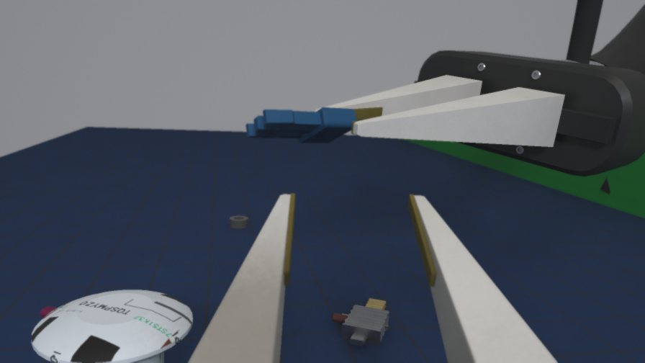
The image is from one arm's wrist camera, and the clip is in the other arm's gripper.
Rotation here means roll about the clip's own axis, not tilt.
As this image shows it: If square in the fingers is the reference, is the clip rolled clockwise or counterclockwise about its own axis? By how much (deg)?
30.3° counterclockwise
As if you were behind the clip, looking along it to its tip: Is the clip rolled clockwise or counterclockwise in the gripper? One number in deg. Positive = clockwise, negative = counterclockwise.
30.3
